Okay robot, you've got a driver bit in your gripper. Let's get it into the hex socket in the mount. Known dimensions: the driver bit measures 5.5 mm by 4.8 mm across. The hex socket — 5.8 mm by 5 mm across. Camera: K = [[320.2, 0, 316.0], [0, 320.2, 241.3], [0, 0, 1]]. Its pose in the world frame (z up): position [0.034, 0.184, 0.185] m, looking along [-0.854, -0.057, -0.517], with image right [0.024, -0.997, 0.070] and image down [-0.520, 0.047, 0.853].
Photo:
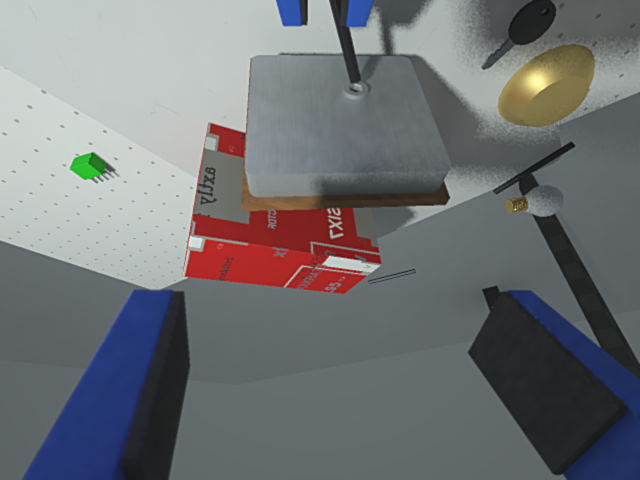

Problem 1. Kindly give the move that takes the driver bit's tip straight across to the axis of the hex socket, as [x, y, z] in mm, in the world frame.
[0.0, -0.2, 1.1]
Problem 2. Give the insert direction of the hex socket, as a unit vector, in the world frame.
[-1.00, 0.02, 0.00]
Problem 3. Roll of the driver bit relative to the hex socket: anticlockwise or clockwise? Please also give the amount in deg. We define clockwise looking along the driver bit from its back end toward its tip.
Can't tell exactly from this view: somewhere between 33 degrees clockwise and 0 degrees. A closer look or another angle would help.
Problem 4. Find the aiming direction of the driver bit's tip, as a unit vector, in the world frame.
[-0.94, -0.34, -0.02]
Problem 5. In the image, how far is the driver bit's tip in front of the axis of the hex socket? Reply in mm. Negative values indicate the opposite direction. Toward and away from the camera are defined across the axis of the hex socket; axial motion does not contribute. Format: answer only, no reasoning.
-1
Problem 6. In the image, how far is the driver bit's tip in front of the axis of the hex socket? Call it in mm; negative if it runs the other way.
-1
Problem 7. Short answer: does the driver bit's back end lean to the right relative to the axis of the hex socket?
no
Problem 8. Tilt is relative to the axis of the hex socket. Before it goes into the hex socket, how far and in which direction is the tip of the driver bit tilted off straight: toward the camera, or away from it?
6° away from the camera
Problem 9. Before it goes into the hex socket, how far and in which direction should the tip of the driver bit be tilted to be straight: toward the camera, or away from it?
6° toward the camera
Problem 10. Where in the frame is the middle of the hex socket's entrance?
(355, 87)
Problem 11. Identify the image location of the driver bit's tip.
(355, 80)
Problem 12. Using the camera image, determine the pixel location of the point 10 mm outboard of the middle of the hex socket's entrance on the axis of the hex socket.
(358, 66)
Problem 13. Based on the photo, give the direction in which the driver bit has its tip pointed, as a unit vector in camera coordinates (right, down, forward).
[0.32, 0.46, 0.83]
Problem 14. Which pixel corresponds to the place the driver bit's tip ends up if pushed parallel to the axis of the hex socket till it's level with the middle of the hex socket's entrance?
(354, 86)
